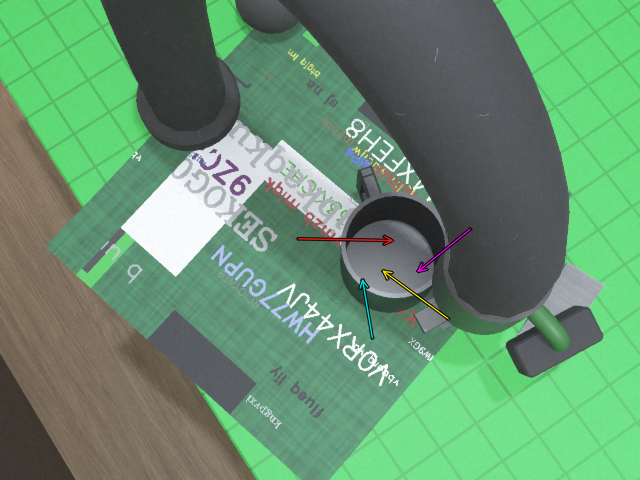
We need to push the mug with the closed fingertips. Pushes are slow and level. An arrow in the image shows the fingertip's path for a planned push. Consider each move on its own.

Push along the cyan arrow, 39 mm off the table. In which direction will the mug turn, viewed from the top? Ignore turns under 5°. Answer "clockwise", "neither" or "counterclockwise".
clockwise

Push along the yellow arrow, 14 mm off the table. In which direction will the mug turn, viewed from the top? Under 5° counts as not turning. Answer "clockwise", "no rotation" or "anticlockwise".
clockwise
